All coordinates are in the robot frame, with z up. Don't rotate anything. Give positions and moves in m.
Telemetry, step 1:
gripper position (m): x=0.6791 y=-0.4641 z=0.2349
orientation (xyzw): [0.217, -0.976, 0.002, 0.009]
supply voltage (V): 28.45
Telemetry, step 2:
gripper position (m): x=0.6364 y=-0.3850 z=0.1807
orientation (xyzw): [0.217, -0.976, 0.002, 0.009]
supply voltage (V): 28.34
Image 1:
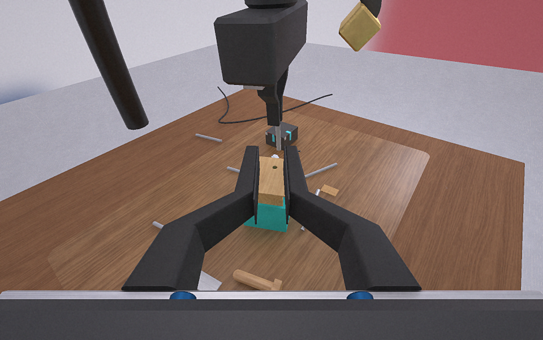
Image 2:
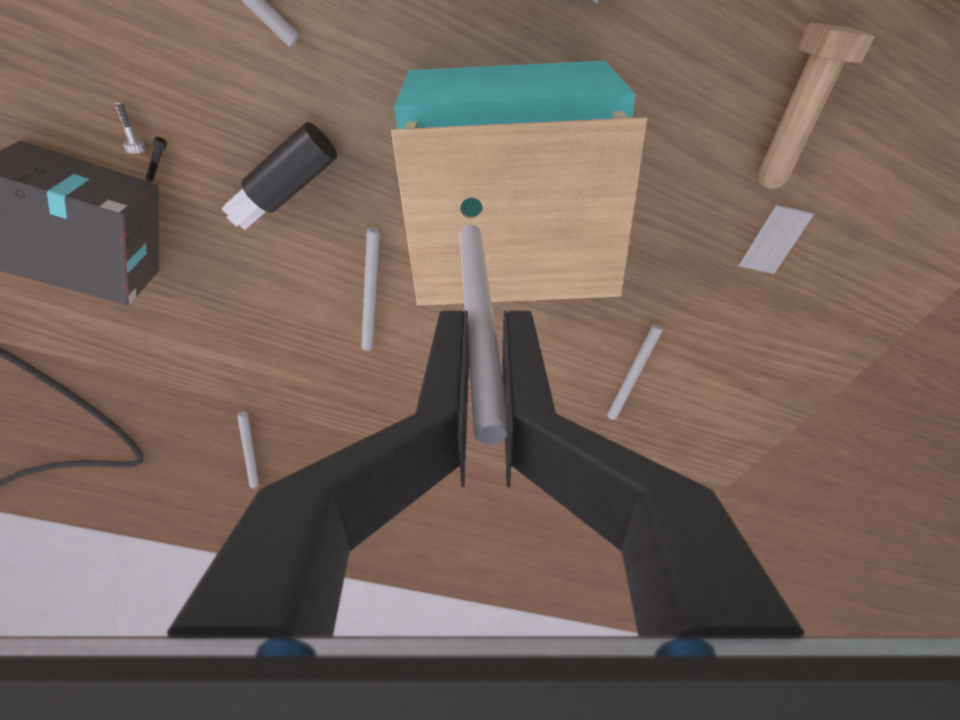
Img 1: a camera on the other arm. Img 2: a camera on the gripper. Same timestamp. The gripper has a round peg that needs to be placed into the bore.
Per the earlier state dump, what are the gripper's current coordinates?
x=0.6364 y=-0.3850 z=0.1807
